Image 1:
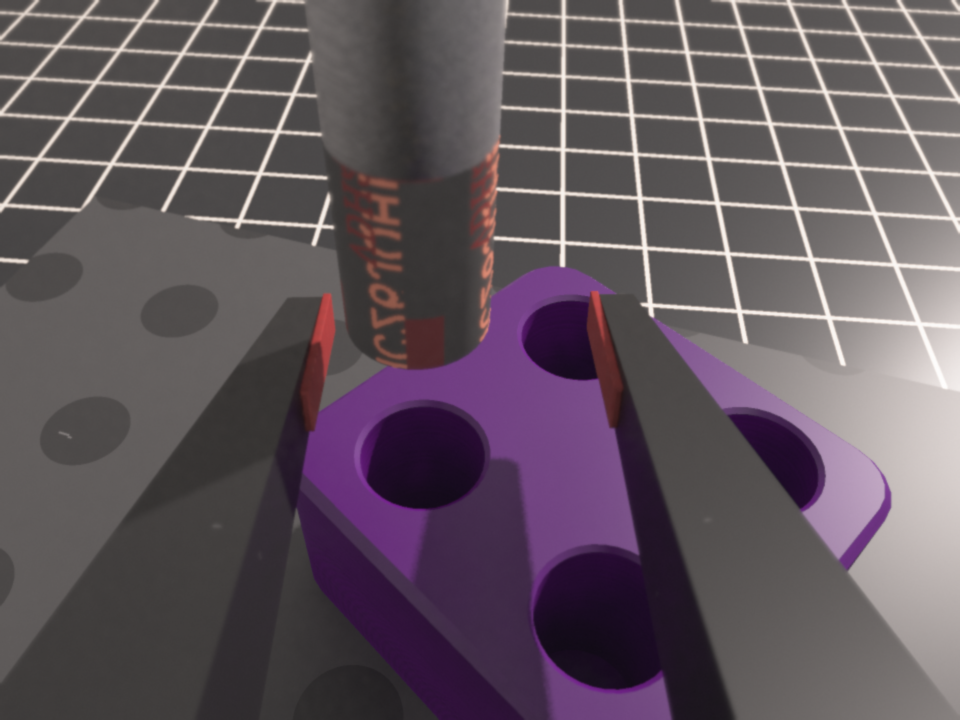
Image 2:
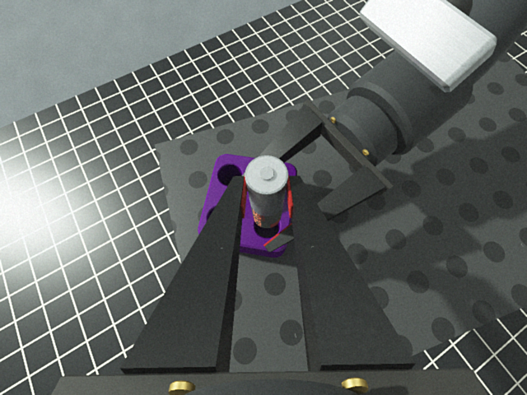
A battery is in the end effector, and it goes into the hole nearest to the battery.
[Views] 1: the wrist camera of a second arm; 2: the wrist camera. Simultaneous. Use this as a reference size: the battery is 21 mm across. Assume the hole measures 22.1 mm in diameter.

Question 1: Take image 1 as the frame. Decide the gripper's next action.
It's lined up and straight, so guide it straight in.
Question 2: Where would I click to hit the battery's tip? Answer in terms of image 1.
(417, 318)
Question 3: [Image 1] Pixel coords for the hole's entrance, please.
(422, 452)
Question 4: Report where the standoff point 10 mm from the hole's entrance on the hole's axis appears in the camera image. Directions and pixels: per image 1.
(421, 416)
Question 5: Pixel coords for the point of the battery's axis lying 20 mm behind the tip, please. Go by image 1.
(413, 207)
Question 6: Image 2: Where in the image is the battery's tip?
(267, 214)
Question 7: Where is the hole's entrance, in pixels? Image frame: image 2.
(267, 225)
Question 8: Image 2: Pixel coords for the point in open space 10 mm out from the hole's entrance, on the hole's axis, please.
(267, 222)
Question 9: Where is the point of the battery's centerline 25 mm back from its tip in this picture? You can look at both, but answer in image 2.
(267, 203)
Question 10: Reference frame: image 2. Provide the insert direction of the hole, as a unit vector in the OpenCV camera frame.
[-0.01, 0.36, 0.93]
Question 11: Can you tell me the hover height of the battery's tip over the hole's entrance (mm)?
33.2
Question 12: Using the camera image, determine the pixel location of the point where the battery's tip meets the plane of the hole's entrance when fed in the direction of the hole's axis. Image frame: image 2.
(267, 225)
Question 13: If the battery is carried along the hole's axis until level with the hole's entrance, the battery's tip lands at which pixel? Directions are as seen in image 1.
(422, 452)
